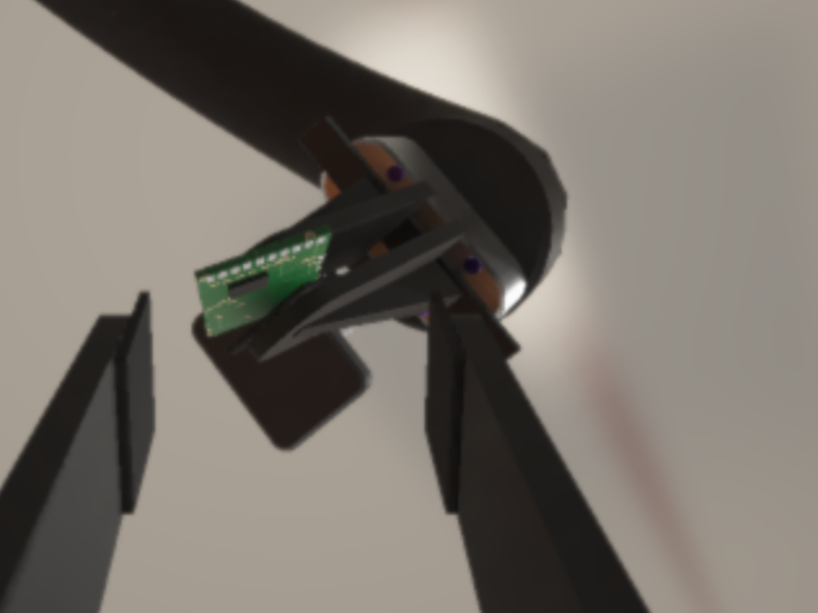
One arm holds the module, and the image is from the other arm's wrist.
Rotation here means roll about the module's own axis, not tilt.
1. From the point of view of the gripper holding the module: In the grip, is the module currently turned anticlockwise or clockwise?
Anticlockwise
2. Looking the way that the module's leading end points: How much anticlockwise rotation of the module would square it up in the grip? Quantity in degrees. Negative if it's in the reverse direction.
-17
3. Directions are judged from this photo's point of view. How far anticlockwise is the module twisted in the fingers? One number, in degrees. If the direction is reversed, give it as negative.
-17
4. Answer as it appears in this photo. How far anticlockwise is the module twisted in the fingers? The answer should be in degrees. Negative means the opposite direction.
-17
